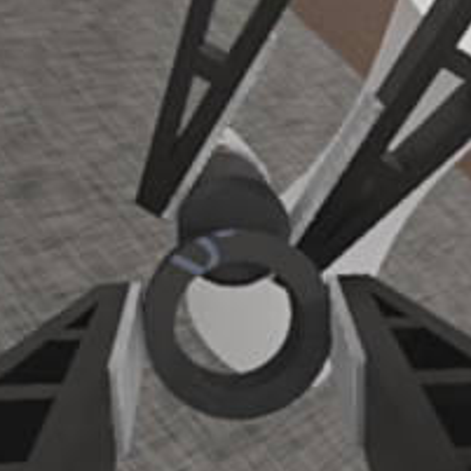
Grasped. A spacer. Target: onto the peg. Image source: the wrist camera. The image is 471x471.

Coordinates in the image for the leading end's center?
(231, 314)

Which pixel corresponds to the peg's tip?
(234, 233)

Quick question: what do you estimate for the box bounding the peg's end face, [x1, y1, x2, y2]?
[187, 187, 280, 278]

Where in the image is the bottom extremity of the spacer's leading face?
(231, 401)

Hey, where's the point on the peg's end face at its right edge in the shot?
(280, 233)

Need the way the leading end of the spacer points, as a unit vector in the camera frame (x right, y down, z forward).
[-0.09, -0.07, 0.99]

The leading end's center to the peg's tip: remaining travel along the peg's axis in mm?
Can't tell exactly from nearly end-on: probably 0 to 11 mm. A look from the side would settle it.

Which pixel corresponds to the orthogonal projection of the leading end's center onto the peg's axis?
(234, 235)

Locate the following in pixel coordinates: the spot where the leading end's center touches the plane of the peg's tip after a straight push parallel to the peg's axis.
(230, 311)

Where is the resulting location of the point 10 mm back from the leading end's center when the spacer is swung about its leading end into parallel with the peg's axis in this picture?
(234, 331)

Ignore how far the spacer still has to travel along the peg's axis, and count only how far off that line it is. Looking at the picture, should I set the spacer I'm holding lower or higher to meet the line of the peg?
higher

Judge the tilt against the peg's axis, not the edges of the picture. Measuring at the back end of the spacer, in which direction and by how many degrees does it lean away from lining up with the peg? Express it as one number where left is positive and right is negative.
-2.7°

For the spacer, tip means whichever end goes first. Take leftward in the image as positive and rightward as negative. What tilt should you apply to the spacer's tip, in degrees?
-2.7°

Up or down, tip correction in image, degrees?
Up 6.8°

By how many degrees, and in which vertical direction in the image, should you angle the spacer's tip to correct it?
6.8° up

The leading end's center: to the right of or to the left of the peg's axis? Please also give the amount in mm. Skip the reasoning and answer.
0.6 mm left
